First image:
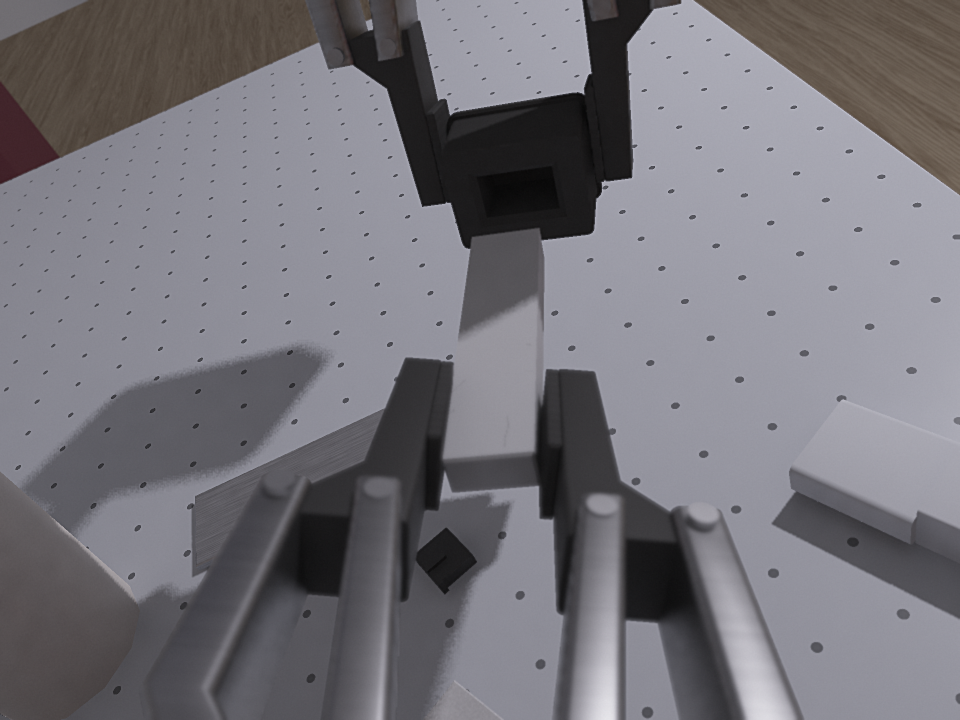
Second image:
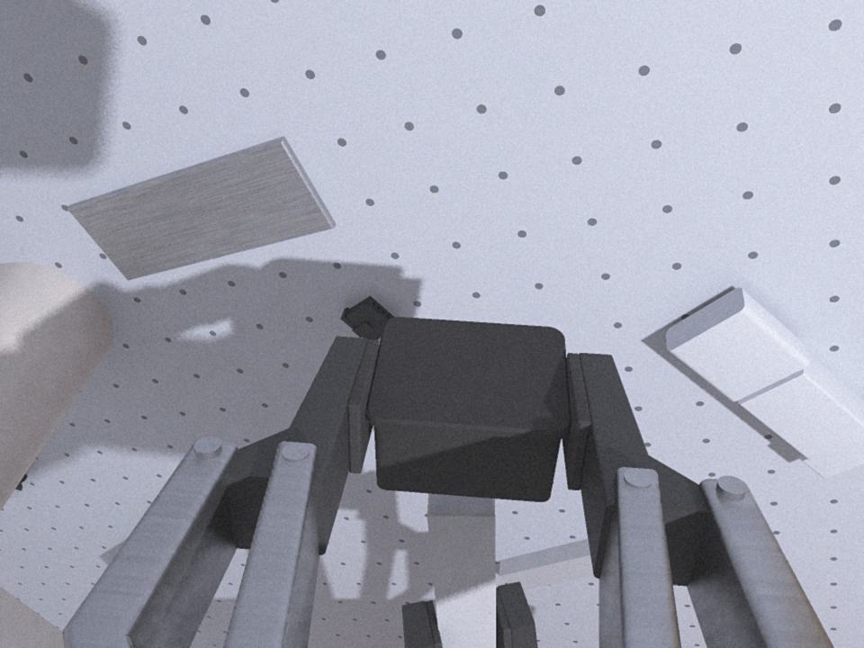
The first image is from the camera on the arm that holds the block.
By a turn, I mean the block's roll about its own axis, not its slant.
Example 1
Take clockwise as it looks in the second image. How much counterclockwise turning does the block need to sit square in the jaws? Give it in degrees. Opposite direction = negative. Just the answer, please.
13.5
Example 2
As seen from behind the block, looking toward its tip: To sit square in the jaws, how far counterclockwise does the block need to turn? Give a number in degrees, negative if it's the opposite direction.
-13.5
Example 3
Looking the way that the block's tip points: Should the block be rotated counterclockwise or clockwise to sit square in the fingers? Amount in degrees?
clockwise, 13.5°
